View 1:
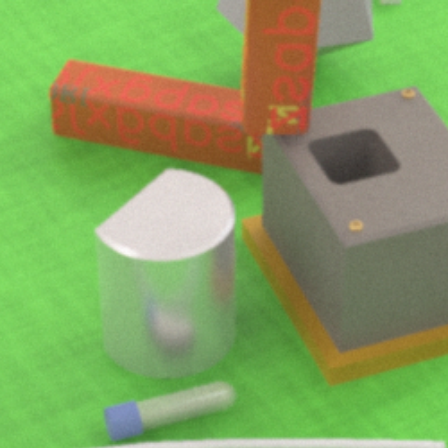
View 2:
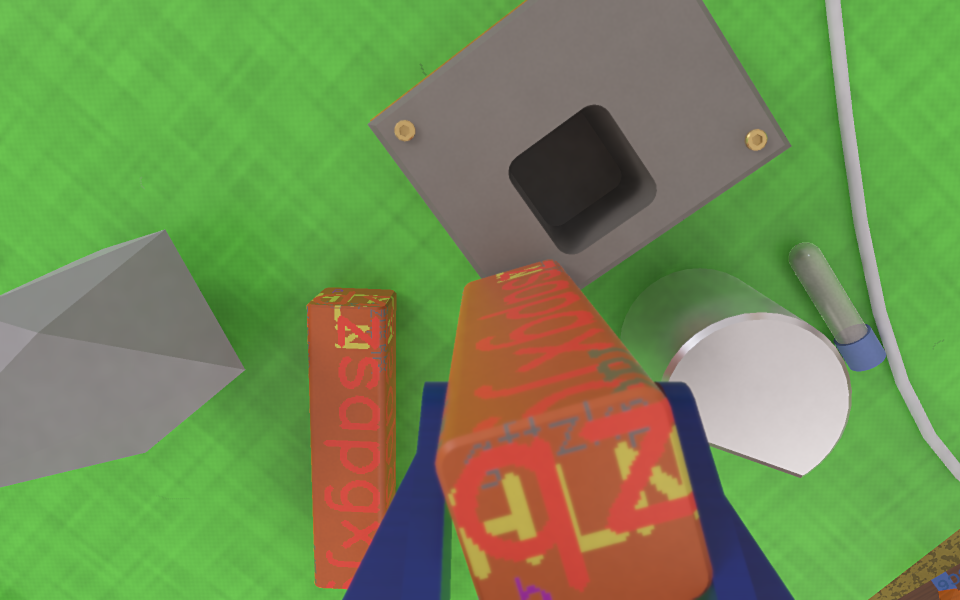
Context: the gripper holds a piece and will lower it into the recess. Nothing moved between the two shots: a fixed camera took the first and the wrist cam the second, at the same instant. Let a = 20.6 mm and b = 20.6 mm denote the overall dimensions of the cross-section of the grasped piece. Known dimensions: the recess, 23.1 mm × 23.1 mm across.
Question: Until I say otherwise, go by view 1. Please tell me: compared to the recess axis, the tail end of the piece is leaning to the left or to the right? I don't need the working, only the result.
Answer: right

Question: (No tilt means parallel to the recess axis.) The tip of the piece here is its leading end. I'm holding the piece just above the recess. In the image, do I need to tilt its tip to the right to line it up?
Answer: Yes

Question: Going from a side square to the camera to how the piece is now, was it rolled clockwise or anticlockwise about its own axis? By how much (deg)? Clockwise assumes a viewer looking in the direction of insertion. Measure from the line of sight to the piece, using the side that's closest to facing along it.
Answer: 5 degrees anticlockwise

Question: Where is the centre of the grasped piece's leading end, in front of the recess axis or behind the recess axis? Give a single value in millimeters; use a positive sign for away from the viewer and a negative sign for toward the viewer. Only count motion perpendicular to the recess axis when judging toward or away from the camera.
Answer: 17.0

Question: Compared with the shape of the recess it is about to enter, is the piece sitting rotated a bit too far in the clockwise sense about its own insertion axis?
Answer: Yes

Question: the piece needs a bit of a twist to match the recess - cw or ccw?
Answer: ccw

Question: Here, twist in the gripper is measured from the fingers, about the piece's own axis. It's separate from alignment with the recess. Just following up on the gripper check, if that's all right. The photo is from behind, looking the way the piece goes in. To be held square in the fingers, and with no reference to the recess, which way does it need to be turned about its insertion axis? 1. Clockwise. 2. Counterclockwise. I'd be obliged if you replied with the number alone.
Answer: 1

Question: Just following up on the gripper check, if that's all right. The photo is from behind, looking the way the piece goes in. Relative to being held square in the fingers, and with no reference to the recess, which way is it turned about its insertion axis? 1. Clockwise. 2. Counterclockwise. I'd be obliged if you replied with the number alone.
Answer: 2

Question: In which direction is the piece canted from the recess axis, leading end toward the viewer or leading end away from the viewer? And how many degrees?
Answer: 2 degrees away

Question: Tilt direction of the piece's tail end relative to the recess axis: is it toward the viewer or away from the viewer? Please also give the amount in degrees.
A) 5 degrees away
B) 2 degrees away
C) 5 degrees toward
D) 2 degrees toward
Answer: D

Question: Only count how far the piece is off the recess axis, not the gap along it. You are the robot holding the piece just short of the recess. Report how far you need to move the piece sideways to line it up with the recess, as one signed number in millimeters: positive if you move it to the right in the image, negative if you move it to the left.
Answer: +24.4 mm

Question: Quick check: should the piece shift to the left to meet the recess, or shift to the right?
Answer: It should shift to the right.

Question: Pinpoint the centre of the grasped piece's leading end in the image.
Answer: [274, 114]

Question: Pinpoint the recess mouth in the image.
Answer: [353, 155]

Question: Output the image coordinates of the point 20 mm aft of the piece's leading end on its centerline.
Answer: [278, 60]

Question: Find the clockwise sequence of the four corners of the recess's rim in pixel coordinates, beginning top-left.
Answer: [303, 142], [373, 126], [404, 169], [333, 186]

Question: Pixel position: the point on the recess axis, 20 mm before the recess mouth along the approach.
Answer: [356, 100]

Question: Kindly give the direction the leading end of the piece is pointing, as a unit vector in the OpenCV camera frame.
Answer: [-0.06, 0.67, 0.74]

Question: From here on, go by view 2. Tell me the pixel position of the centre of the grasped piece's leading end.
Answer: [522, 318]

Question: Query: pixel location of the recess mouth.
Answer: [582, 181]

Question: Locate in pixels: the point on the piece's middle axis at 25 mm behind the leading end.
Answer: [531, 350]

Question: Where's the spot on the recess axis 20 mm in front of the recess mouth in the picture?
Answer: [595, 190]

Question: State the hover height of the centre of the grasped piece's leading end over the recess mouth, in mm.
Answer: 2.0

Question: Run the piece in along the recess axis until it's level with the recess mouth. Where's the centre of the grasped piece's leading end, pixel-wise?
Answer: [522, 315]

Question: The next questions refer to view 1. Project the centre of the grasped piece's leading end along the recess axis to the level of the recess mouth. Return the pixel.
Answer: [274, 119]

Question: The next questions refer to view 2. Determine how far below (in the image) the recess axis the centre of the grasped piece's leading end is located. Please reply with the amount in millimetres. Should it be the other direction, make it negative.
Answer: 27.5

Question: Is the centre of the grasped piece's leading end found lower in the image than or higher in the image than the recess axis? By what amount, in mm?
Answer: 27.5 mm lower
